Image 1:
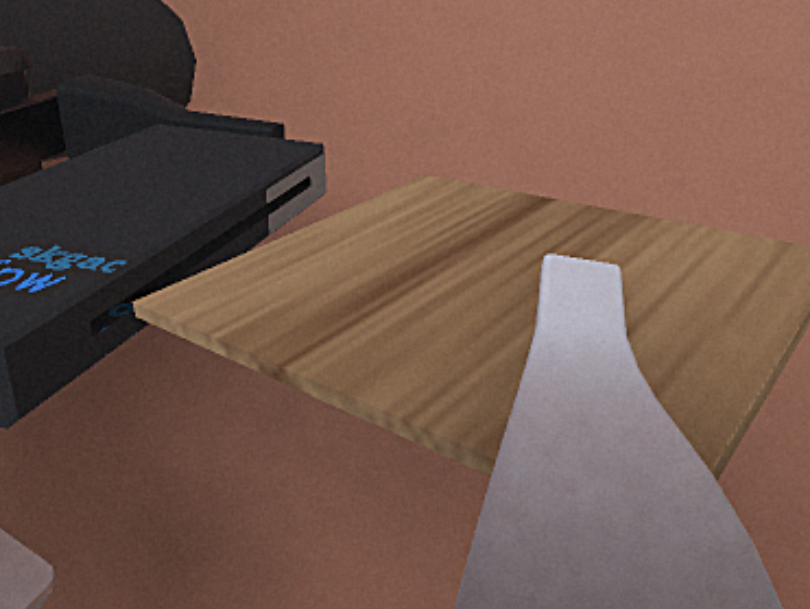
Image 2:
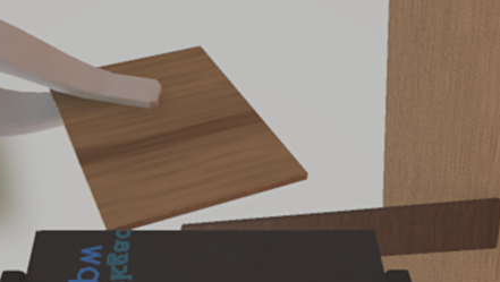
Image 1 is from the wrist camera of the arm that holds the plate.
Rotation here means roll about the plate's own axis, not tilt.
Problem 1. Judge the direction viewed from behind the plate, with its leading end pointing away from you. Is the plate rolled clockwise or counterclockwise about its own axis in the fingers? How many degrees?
counterclockwise, 3°
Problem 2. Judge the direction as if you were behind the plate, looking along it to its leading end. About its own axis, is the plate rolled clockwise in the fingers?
no
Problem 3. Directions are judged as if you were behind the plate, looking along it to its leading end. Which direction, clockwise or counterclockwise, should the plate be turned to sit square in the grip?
clockwise
